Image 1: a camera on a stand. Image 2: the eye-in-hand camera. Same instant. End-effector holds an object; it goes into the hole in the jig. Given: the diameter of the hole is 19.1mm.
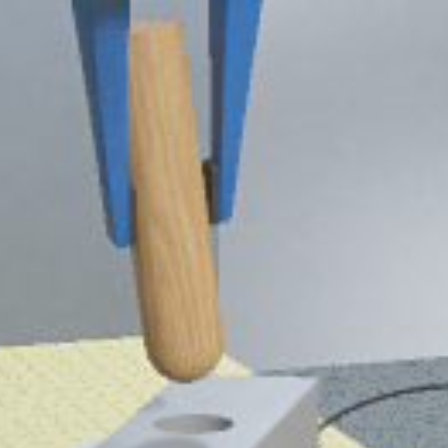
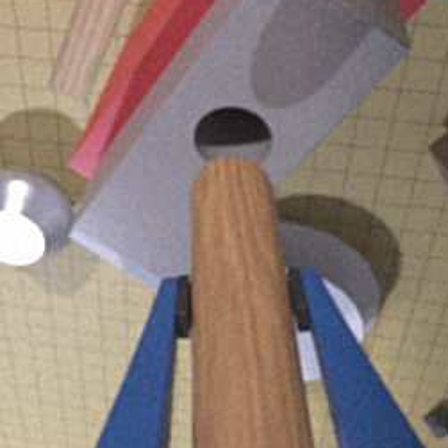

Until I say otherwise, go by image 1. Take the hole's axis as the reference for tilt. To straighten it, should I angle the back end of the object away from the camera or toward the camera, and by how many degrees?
Away from the camera, 2 degrees
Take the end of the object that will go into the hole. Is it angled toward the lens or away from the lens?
Away from the lens
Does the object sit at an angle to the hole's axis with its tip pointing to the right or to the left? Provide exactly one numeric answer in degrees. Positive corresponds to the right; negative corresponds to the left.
8
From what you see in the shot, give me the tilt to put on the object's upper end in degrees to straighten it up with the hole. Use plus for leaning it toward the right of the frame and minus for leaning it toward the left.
8°
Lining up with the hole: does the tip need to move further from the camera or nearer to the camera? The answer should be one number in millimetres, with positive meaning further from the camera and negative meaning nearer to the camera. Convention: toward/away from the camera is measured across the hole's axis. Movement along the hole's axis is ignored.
-2.0
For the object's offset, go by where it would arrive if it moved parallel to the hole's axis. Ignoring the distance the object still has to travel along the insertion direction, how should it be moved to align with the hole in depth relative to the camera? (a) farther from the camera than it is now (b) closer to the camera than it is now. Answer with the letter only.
b
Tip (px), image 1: (189, 380)
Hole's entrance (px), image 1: (193, 424)
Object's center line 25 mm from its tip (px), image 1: (174, 275)
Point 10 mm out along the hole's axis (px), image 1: (193, 381)
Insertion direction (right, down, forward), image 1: [0.03, 0.93, 0.37]
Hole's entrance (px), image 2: (232, 140)
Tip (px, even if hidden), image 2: (229, 171)
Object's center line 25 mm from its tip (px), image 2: (236, 246)
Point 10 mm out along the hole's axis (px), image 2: (229, 164)
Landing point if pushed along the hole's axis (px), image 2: (233, 147)
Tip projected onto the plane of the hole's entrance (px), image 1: (189, 421)
